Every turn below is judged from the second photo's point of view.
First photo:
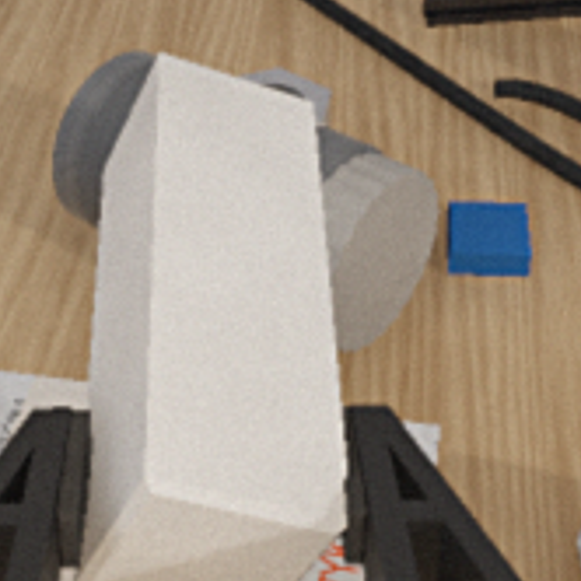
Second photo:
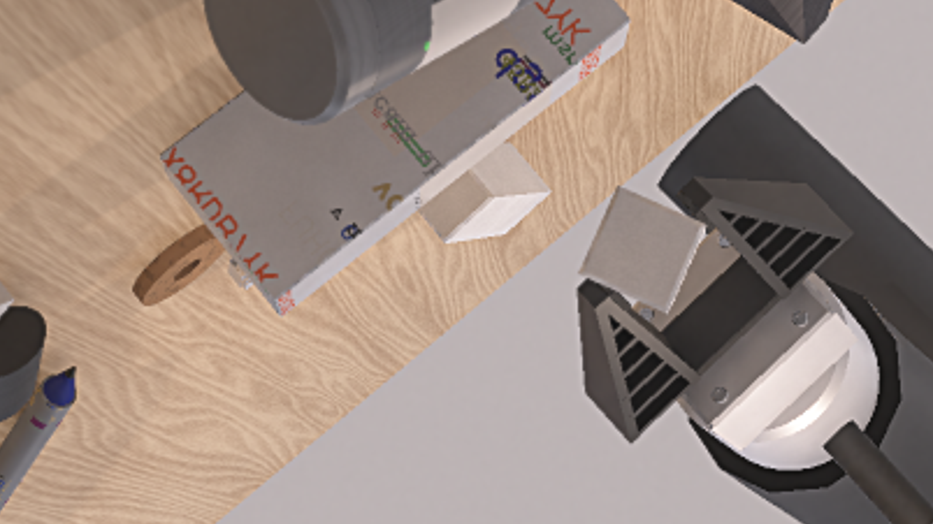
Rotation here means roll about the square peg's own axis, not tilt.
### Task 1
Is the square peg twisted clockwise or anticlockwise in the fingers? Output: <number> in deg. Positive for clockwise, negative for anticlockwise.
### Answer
-23
